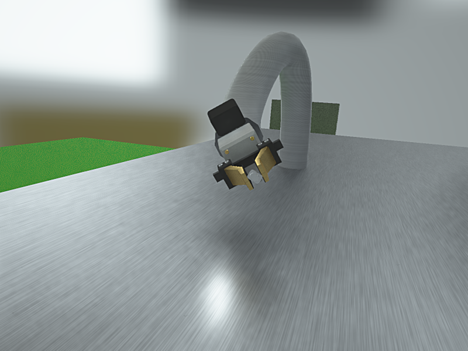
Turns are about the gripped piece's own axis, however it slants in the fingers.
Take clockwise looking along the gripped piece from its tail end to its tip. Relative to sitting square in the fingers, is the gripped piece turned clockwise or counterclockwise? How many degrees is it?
Clockwise, 31 degrees
